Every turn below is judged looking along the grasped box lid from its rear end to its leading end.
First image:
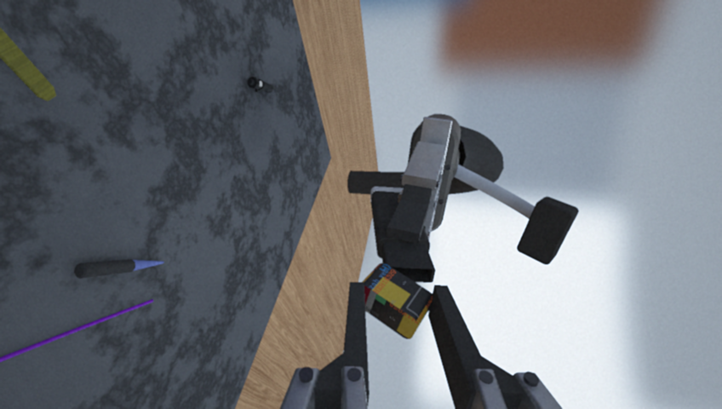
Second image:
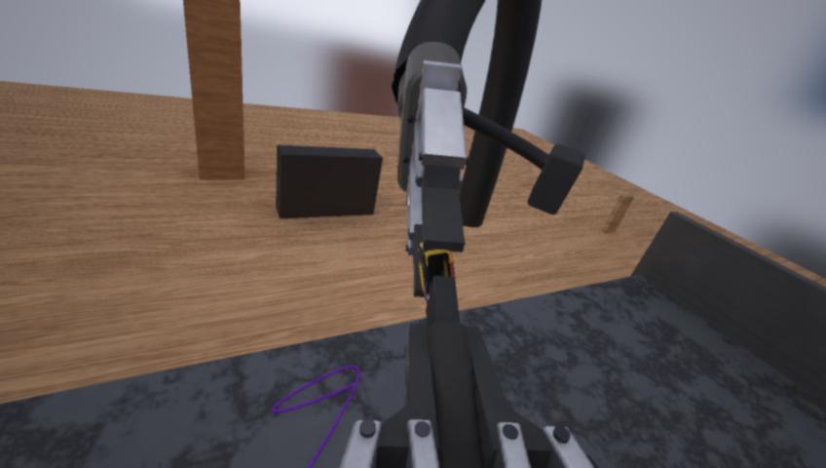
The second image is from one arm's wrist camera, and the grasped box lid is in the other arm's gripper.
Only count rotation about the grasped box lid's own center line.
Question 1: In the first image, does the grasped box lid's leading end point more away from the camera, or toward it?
away
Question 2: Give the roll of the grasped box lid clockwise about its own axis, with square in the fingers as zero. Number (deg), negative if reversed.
10
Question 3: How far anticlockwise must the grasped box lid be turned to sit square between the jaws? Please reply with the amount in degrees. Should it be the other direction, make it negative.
10
